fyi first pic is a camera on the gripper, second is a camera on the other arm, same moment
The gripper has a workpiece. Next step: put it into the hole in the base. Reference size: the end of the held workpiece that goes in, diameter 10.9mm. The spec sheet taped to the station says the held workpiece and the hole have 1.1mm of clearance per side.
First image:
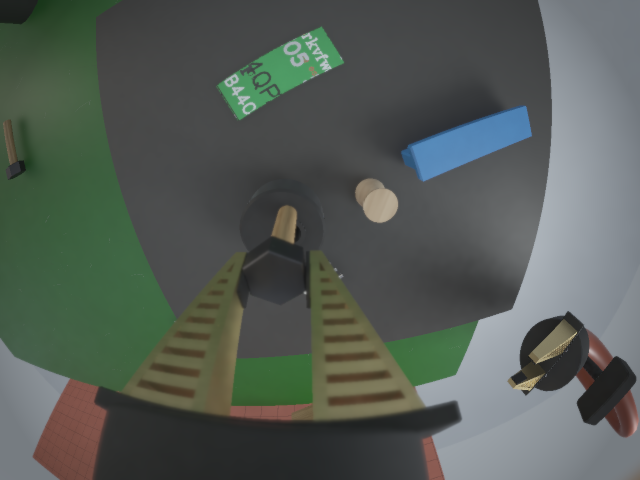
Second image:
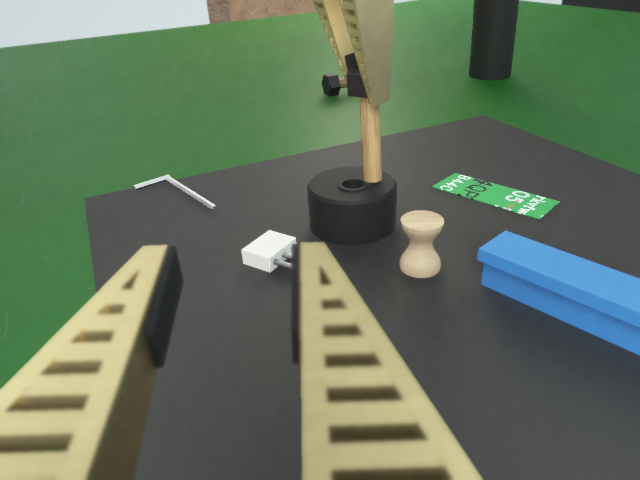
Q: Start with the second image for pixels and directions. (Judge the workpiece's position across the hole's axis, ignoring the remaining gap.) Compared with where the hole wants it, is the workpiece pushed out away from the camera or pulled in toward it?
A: Pushed out
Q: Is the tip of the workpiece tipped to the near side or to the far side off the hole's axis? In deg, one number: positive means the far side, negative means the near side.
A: 0
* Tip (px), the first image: (287, 214)
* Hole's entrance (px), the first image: (290, 233)
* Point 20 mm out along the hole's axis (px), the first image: (288, 249)
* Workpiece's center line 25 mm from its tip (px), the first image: (283, 233)
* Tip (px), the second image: (372, 178)
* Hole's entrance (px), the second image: (353, 183)
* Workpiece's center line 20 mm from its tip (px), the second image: (371, 146)
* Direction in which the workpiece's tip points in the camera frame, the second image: [0.09, 0.87, 0.49]
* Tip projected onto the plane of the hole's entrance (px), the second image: (372, 179)
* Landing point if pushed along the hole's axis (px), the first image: (287, 214)
